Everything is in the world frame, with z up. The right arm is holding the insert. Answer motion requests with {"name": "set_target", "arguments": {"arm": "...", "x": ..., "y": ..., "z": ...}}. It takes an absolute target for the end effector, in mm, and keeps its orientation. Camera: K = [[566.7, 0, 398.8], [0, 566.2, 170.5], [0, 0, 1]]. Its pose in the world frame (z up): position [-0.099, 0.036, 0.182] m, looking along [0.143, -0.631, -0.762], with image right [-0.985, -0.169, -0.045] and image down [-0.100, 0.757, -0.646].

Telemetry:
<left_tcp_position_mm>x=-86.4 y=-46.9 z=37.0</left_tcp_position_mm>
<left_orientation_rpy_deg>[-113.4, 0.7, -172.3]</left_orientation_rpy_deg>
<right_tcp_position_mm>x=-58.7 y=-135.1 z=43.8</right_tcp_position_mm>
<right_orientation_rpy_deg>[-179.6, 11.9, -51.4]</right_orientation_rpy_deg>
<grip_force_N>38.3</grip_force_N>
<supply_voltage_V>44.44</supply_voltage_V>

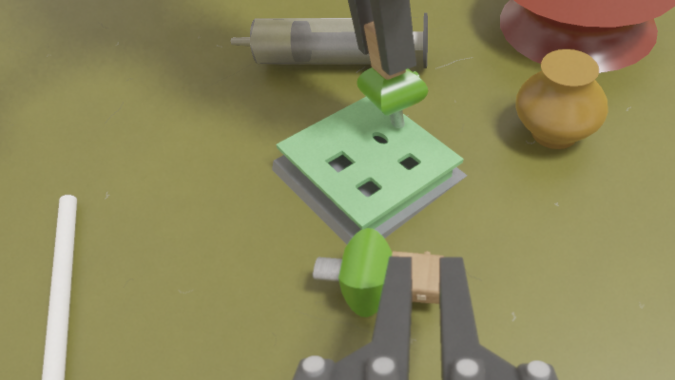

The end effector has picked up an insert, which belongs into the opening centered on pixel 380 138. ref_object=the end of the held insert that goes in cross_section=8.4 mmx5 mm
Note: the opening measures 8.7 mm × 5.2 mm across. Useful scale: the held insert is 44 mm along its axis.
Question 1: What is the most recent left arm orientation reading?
[-113.4, 0.7, -172.3]
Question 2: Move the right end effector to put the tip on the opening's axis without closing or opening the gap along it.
{"name": "set_target", "arguments": {"arm": "right", "x": -52.6, "y": -127.7, "z": 44.6}}
